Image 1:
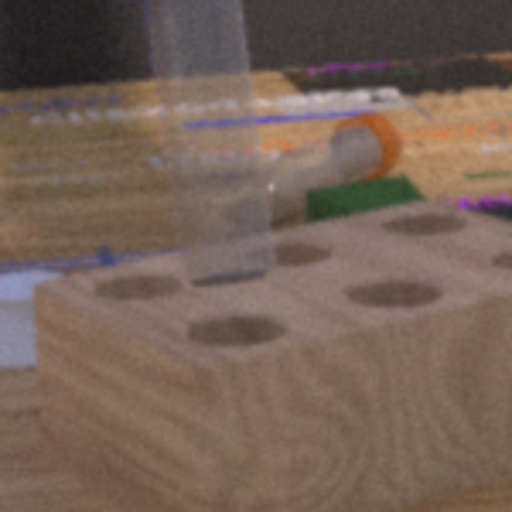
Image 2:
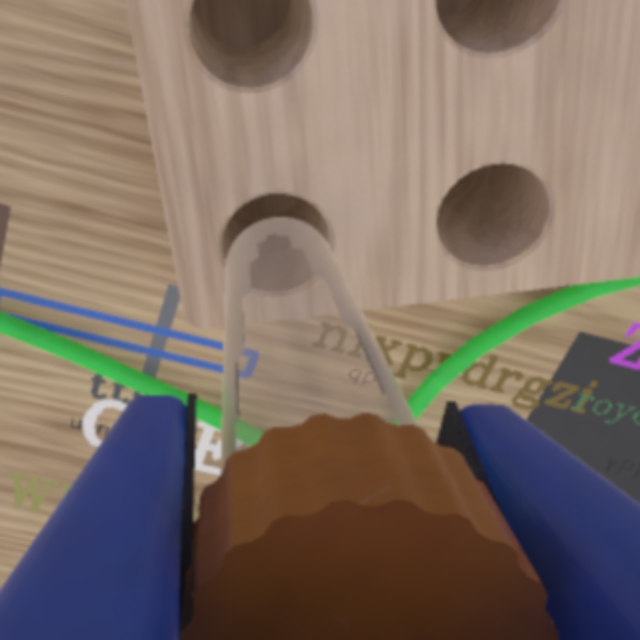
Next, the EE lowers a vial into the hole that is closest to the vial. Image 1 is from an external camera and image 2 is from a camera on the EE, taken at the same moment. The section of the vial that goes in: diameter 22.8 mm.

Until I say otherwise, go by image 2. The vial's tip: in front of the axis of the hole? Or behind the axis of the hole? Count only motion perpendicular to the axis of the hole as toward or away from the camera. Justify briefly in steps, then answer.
Image 2: tip at (279, 269), hole at (276, 245)
Image 1: tip at (230, 278), hole at (235, 329)
Let g be the gap along the axis, d the offset away from image 2's camera, and s the offset to the right in image 2
s ≈ -0.2 mm
In image 2 it looks 4.9 mm out along the axis: 0.44 g + 0.9 d = 4.9
In image 1 it looks 12.8 mm out along the axis: 0.95 g - 0.25 d + 0.18 s = 12.8
Solving: g = 13.2 mm, d = -1.0 mm
Answer: in front
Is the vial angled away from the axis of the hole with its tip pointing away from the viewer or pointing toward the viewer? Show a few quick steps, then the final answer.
If it were straight, the vial would be seen about 28° from end-on
It's seen about 17° from end-on
Its back end leans 28 - 17 = 11° toward the viewer, so its tip points away from the viewer
Answer: away
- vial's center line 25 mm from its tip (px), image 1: (216, 178)
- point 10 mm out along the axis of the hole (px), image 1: (234, 291)
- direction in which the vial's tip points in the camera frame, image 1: [0.15, 0.98, 0.14]
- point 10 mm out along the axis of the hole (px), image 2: (280, 265)
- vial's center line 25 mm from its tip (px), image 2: (288, 309)
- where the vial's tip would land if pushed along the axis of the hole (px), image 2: (274, 242)
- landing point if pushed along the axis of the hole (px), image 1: (232, 328)
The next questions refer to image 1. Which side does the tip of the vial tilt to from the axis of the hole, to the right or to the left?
right
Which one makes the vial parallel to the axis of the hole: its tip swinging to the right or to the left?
left
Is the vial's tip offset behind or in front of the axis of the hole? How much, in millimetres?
behind, 0.6 mm
